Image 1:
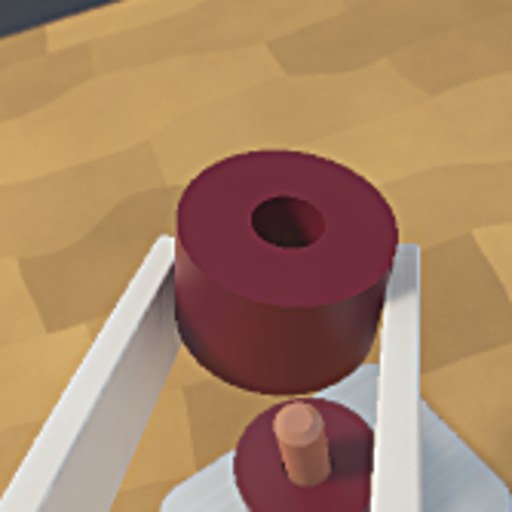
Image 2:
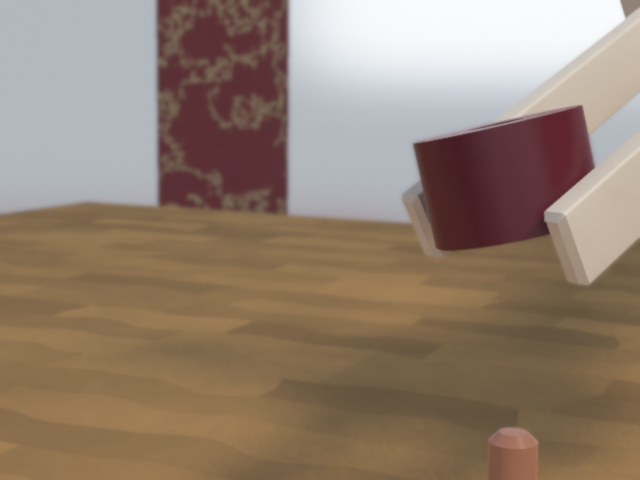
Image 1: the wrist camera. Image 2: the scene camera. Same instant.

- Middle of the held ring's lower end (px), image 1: (276, 314)
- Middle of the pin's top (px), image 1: (297, 420)
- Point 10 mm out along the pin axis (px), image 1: (292, 398)
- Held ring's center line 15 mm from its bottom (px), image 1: (284, 250)
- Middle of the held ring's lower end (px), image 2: (519, 230)
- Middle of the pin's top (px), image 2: (513, 431)
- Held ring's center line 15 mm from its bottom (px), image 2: (503, 155)
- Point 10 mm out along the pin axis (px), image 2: (515, 382)
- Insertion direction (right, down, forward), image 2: [-0.01, 0.99, 0.13]
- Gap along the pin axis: 40.5 mm
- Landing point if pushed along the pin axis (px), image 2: (512, 431)
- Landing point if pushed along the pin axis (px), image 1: (298, 420)

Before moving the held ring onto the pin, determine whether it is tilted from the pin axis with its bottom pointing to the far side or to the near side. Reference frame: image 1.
Near side

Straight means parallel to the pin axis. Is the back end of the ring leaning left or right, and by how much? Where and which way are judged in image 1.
Right, 12°

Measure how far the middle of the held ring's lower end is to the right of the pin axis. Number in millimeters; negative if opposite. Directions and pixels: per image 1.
0.3

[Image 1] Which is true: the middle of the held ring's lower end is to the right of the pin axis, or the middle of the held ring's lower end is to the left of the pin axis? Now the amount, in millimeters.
0.3 mm right

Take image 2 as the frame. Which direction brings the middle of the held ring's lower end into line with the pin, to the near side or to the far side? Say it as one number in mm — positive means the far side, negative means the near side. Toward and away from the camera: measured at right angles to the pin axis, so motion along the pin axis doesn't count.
-0.2
